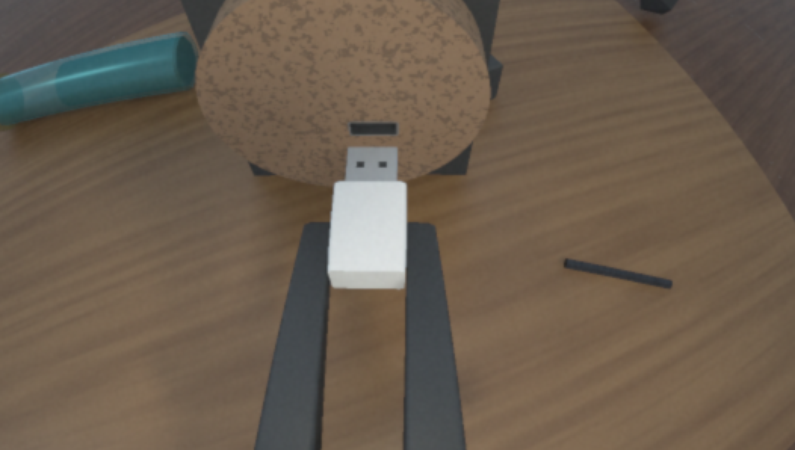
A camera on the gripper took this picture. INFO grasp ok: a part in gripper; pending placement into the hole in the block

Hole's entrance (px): (373, 128)
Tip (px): (372, 152)
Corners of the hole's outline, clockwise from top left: (349, 122), (396, 122), (396, 134), (351, 134)
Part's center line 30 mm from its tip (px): (368, 261)
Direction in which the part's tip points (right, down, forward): [0.03, -0.92, 0.39]
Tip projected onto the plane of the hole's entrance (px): (374, 117)
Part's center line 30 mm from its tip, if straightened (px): (368, 261)
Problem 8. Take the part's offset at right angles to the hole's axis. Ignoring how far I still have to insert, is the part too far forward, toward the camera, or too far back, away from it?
It's too far forward.
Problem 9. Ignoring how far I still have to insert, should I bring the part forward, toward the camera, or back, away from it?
I should bring it back.
